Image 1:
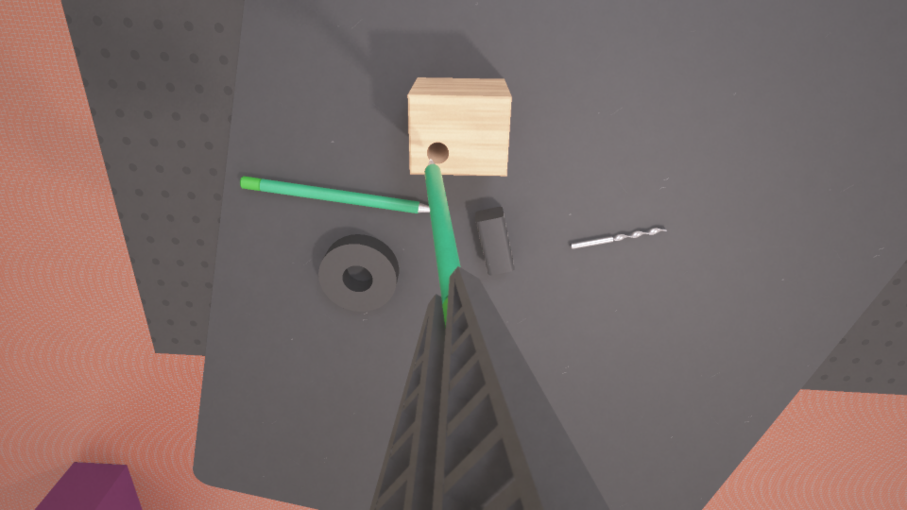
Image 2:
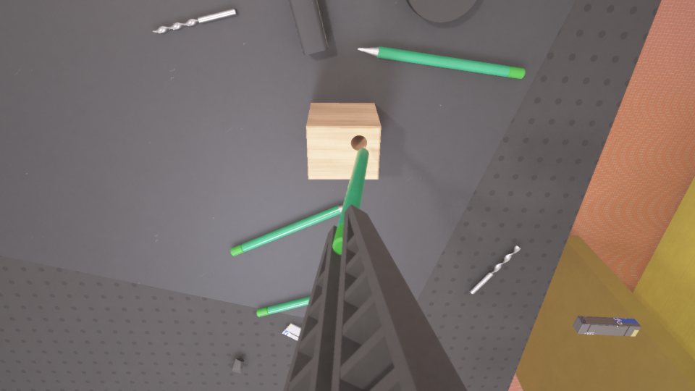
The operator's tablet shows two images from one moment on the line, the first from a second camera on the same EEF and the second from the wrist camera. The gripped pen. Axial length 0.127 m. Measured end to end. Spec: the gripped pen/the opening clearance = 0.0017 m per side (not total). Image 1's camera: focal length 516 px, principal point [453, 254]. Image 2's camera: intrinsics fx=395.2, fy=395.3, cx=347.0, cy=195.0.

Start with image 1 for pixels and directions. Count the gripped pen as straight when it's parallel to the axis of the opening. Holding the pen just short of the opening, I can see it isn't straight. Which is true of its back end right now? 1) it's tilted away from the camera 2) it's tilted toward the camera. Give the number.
1

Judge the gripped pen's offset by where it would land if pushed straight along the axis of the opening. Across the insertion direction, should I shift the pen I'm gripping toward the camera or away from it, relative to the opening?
I should shift it toward the camera.

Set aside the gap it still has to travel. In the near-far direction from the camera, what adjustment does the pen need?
Move it nearer the camera.

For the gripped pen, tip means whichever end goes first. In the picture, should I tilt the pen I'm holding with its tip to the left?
No

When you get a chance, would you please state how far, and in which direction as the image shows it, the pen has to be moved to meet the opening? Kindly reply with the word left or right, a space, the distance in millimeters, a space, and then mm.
right 2.9 mm
